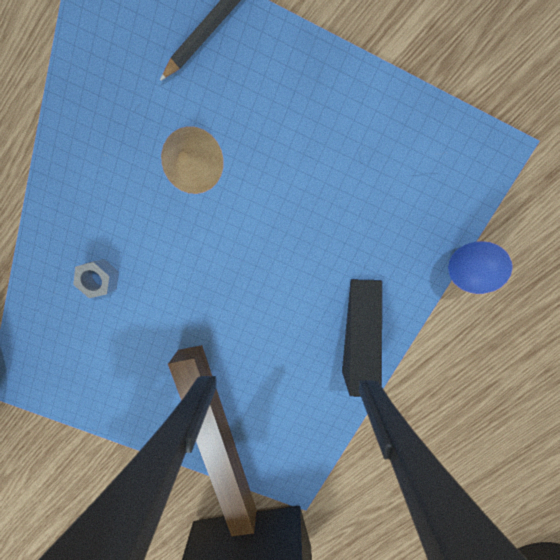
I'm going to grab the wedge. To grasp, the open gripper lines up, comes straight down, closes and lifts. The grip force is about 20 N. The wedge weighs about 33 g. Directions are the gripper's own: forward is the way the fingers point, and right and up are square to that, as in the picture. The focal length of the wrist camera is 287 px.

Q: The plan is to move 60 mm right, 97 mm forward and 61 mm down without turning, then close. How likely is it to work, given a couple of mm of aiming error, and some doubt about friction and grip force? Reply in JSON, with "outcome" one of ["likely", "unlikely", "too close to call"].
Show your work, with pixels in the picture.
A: Open fingertips: (321, 375) and (397, 377)
Their height above the table: 13 mm
Way in: clear.
The fingers overlap it by 20 mm from their tips.
Width at the pads: 23 mm
Once gripped, the pads press on it head-on.
Weight: about 33 g
Center of mass: (362, 347), 26 mm horizontally from the middle of where it's gripped
The pads can hold that.
Answer: {"outcome": "likely"}

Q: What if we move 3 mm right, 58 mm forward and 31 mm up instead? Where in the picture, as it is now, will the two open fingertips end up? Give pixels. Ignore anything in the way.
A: (242, 277) and (345, 279)

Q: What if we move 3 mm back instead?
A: (215, 384) and (360, 388)
